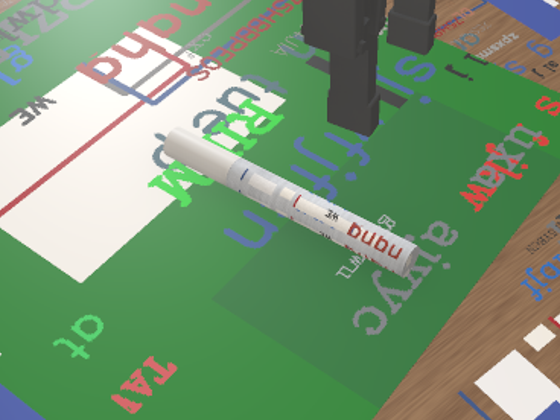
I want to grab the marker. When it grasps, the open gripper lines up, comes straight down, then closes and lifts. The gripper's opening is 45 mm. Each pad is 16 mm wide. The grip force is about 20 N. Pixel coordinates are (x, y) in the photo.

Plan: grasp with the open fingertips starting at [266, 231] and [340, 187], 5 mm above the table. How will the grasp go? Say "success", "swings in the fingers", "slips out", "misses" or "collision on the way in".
success
